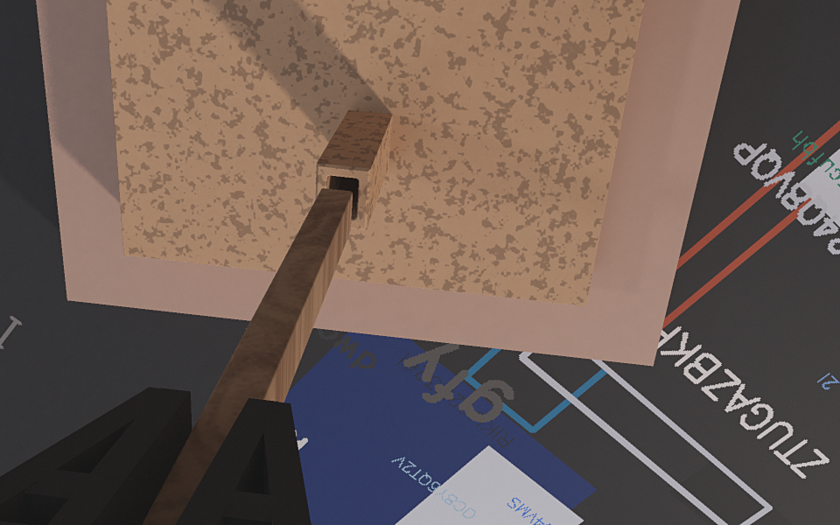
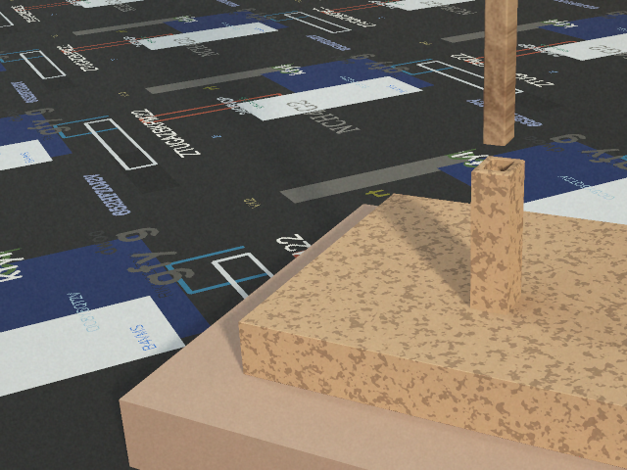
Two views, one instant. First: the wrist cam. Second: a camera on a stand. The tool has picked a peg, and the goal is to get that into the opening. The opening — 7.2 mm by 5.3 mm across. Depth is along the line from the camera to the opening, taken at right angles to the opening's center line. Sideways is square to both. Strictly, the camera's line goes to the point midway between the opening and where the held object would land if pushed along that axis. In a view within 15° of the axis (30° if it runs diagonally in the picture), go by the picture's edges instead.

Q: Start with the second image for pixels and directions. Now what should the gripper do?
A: It's lined up and straight, so guide it straight in.
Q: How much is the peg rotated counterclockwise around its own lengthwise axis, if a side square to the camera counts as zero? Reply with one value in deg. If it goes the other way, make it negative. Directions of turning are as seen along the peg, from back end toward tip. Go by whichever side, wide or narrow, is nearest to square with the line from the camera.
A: -18
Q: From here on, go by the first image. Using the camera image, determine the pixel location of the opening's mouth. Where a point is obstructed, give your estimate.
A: (341,198)
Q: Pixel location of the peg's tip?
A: (335,210)
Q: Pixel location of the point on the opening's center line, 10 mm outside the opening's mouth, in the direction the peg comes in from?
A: (331,220)
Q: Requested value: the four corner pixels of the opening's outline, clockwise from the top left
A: (326,175), (358,178), (356,220), (324,216)
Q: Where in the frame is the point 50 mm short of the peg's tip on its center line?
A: (256,385)
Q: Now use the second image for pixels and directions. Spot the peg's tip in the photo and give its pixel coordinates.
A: (498,140)
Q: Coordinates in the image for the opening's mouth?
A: (498,164)
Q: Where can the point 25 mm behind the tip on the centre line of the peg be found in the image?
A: (500,27)
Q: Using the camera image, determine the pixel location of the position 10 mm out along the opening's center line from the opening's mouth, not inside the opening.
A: (499,121)
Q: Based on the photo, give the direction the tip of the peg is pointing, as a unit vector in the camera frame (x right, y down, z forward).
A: [0.06, 0.92, 0.40]
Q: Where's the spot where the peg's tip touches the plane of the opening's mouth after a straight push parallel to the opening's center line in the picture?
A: (498,164)
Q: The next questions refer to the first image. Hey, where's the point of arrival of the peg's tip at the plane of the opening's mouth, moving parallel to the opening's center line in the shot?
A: (341,197)
